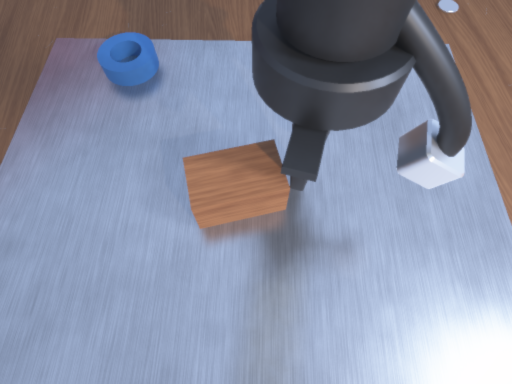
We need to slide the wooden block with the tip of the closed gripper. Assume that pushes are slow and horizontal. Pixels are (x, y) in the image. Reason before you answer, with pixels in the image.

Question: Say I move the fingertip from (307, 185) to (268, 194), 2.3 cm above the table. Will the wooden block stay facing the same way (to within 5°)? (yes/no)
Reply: Center of mass: (236, 184)
Looking along the push, its line passes 1.6 cm left of the center of mass.
Pushing on the left turns it clockwise.
Answer: no
